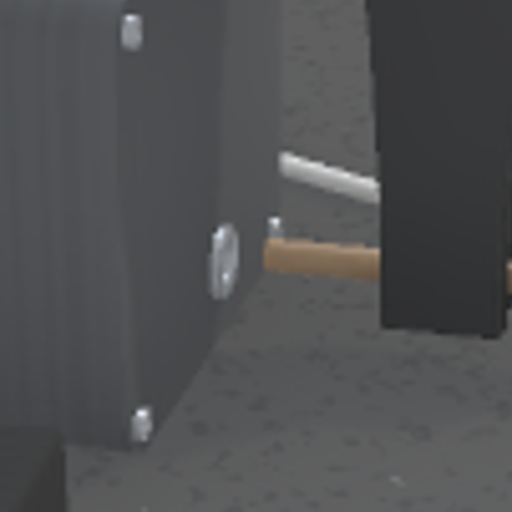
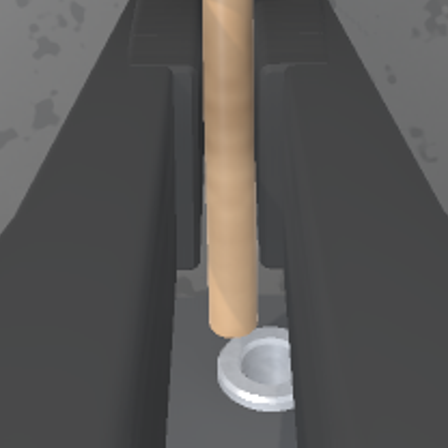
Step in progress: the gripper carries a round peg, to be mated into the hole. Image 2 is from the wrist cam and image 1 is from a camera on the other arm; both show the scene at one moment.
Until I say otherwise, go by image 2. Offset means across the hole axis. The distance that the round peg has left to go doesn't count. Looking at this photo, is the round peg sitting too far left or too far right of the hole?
It's sitting too far left.

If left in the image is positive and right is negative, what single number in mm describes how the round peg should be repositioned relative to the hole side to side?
-4 mm

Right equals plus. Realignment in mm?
4 mm
